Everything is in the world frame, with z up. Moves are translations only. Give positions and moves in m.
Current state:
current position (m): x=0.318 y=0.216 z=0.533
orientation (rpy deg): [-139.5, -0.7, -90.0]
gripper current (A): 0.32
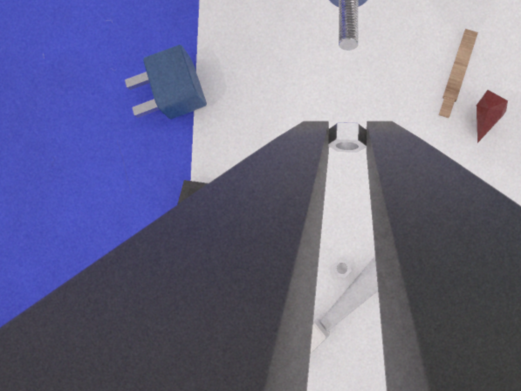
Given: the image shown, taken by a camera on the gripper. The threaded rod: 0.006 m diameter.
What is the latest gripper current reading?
0.32 A

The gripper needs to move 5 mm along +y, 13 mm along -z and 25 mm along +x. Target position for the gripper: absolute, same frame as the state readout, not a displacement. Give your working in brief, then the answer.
Now at x=0.318 y=0.216 z=0.533
Move by x=0.025 y=0.005 z=-0.013
x: 0.318 + 0.025 = 0.343
y: 0.216 + 0.005 = 0.221
z: 0.533 - 0.013 = 0.520
=> x=0.343 y=0.221 z=0.520
